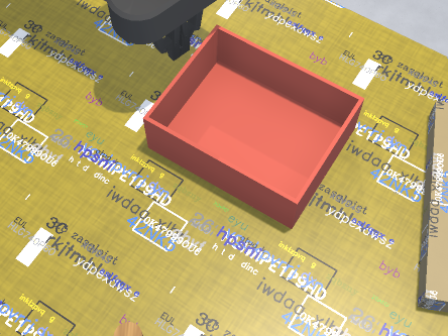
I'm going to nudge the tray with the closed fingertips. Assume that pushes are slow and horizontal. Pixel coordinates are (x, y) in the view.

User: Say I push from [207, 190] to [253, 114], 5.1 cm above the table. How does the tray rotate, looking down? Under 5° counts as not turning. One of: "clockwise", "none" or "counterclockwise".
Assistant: none
